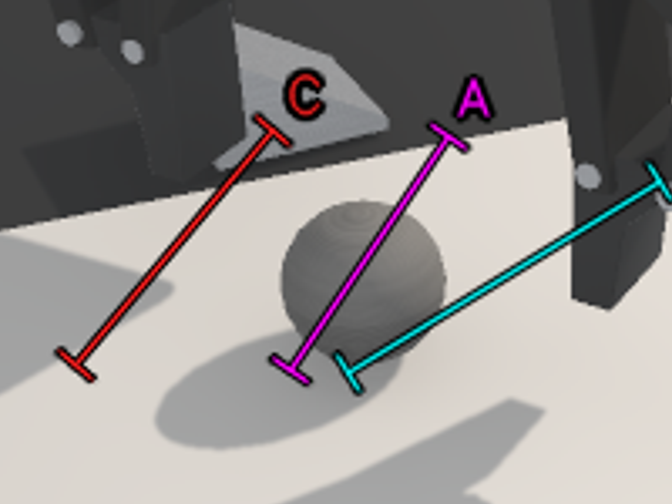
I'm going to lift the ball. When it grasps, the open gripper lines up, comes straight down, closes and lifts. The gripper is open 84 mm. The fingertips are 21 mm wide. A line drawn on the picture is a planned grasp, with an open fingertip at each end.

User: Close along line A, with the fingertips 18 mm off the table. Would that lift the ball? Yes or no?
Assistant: Yes
